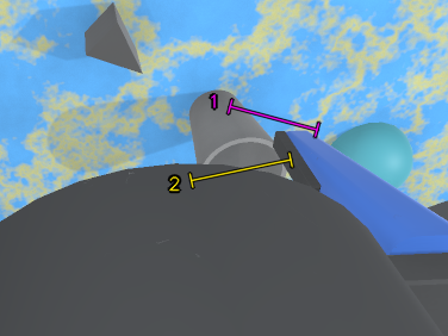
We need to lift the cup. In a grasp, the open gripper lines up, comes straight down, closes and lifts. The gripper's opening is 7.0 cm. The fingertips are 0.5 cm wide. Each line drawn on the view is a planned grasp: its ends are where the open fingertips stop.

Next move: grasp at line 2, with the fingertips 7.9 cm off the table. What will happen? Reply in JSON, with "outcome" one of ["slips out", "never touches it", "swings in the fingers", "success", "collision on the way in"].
{"outcome": "success"}
